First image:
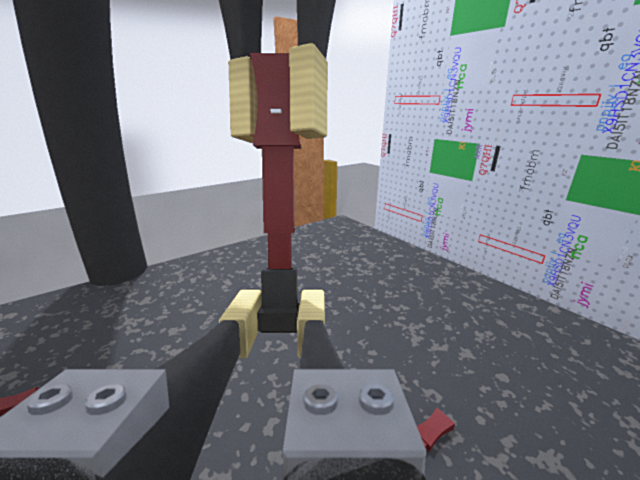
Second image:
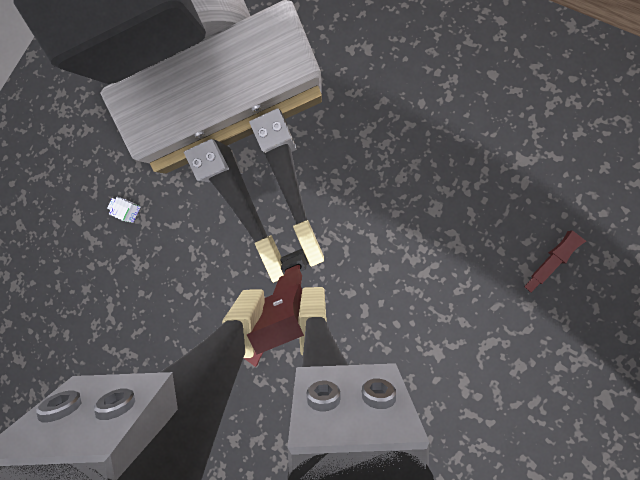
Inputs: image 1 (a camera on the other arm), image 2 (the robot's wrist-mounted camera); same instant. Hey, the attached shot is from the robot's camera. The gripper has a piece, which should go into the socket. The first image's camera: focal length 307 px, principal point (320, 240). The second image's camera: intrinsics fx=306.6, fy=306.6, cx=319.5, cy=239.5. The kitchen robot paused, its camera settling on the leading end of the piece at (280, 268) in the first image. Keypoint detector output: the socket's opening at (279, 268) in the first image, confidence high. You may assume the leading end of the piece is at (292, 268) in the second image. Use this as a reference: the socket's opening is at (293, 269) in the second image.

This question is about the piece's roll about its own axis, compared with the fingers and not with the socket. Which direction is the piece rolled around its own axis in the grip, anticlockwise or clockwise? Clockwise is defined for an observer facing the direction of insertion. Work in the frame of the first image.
anticlockwise
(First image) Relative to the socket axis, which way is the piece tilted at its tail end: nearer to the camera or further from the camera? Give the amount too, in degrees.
0 deg
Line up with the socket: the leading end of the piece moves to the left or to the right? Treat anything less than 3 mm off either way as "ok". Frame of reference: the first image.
ok
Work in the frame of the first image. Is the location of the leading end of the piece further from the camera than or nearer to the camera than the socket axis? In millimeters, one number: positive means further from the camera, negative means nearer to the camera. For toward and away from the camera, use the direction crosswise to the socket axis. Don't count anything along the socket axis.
-0.1
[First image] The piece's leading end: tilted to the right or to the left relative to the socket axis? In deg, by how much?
0 deg
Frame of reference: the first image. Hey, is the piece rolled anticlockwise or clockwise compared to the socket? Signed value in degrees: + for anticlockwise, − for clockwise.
0
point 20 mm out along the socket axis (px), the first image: (278, 215)
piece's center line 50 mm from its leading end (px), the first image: (277, 132)
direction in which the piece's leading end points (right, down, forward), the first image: [0.00, 0.99, 0.12]
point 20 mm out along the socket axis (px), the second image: (290, 280)
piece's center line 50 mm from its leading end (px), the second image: (283, 304)
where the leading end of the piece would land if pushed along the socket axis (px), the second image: (292, 268)
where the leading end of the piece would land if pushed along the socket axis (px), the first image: (280, 268)
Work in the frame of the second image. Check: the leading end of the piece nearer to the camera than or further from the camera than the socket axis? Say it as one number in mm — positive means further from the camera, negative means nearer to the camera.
0.0
